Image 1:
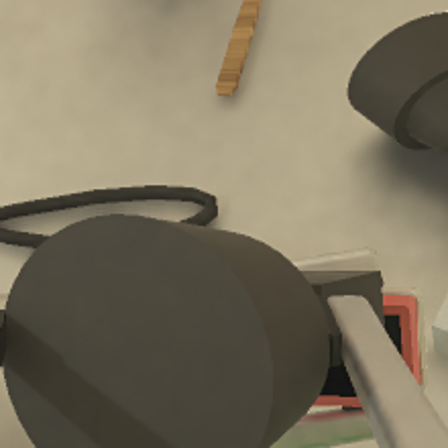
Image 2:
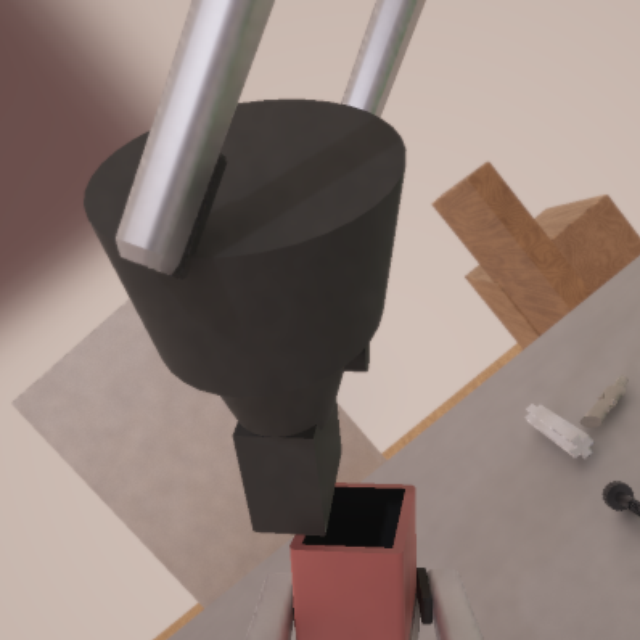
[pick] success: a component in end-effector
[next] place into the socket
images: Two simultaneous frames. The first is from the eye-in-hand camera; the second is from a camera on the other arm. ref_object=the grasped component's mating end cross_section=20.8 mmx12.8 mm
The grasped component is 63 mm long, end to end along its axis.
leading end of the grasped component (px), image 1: (336, 303)
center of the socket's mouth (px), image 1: (340, 355)
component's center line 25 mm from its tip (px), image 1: (266, 321)
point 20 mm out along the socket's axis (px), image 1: (326, 372)
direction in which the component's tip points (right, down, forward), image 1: [0.62, 0.04, 0.79]
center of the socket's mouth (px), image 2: (357, 514)
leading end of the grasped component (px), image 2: (300, 492)
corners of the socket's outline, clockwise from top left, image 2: (327, 486), (405, 488), (392, 548), (301, 544)
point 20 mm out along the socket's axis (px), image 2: (353, 411)
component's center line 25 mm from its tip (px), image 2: (284, 387)
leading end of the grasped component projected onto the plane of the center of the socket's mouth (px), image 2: (301, 512)
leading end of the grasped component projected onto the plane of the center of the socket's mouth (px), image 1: (339, 301)
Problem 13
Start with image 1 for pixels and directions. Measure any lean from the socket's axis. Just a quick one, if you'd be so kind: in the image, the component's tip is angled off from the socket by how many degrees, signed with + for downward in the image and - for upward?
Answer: -2°
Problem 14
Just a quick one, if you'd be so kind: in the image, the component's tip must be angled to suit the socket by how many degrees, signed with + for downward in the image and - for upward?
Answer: +2°
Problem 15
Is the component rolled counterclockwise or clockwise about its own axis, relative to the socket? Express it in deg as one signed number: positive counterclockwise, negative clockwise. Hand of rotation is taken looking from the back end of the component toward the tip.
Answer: 1
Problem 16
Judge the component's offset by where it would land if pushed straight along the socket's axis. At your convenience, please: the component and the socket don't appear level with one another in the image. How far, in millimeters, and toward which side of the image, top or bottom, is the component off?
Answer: Toward the top, 10.5 mm
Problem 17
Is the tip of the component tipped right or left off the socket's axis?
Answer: right
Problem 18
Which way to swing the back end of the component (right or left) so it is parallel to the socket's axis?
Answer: right
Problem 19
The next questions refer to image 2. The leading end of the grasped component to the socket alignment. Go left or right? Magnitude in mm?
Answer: 10.2 mm right
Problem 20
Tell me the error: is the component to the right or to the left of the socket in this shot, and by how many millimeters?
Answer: To the left, 10.2 millimeters
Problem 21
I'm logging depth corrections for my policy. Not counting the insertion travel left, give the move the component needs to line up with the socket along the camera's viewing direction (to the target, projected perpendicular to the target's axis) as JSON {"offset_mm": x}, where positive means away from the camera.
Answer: {"offset_mm": -2.4}
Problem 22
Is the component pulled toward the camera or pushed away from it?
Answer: pushed
